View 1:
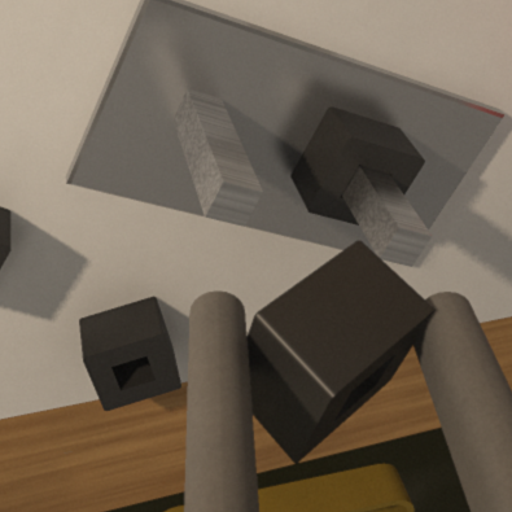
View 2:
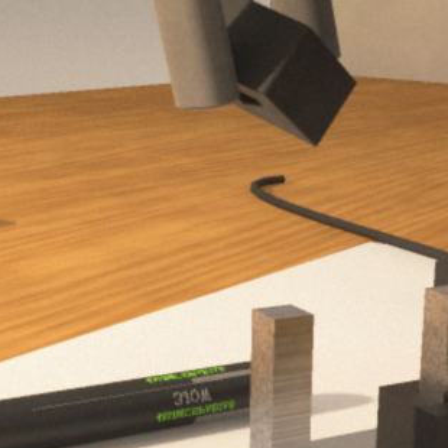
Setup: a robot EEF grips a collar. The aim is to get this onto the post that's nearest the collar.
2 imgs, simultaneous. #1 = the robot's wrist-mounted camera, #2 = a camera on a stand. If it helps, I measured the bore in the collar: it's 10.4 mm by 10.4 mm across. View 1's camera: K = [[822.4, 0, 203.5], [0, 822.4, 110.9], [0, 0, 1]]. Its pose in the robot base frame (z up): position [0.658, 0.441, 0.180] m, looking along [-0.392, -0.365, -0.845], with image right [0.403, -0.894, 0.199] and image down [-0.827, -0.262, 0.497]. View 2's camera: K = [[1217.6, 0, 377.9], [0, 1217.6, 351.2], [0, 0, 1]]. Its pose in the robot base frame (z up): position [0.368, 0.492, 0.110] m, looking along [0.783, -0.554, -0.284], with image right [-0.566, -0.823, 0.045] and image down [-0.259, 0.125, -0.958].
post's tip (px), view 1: (234, 204)
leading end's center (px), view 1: (293, 314)
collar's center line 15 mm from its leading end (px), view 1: (361, 385)
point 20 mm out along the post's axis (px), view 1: (258, 267)
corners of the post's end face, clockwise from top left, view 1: (223, 181), (263, 191), (244, 226), (204, 217)
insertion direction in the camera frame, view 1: [-0.20, -0.50, 0.84]
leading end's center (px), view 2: (250, 101)
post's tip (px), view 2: (282, 311)
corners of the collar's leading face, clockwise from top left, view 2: (179, 52), (265, 96), (318, 148), (236, 106)
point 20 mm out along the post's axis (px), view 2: (285, 215)
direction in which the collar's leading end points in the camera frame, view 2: [-0.53, 0.85, -0.03]
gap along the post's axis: 41.8 mm
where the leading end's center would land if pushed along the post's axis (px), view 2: (247, 304)
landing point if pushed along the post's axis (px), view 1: (233, 169)
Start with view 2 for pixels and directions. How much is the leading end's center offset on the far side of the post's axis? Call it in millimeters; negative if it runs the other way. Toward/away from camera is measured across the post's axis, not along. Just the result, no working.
+5.1
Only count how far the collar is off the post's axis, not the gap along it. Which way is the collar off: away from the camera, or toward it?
away
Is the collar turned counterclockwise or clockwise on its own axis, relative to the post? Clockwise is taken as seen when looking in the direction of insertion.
counterclockwise
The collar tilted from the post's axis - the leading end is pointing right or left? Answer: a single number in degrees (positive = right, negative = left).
-31
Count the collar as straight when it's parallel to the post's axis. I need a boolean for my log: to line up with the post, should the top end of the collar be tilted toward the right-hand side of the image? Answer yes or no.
no
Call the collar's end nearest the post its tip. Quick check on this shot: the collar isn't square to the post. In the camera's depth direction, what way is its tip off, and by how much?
Toward the camera, 16°
